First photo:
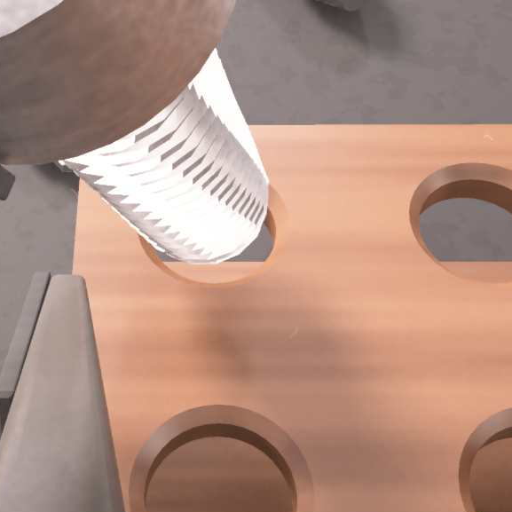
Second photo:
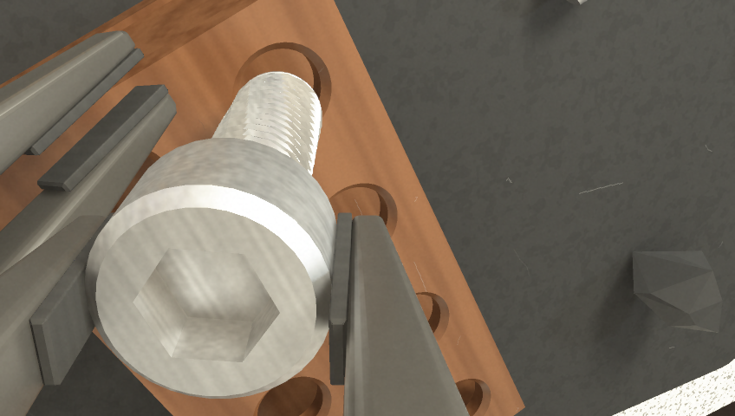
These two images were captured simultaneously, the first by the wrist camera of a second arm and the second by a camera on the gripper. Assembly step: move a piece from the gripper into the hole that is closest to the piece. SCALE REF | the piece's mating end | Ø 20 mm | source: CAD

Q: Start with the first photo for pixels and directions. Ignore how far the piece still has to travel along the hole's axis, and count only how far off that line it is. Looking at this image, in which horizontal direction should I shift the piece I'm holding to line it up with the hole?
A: To the right.
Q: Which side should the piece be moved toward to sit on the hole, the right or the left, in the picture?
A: right
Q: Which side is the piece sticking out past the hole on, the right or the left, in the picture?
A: left
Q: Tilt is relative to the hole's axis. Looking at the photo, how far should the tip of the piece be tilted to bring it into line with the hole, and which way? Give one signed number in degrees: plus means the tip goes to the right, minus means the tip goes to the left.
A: -12°
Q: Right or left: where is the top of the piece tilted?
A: left
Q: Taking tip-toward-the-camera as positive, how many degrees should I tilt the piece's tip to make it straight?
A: 21 degrees
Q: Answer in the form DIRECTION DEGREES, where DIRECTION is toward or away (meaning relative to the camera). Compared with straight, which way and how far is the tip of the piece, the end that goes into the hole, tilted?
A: away 21
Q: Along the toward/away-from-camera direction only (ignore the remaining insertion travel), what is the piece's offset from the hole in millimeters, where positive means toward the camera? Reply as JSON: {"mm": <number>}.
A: {"mm": 4.6}
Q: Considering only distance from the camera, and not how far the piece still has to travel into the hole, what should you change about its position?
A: Move it farther from the camera
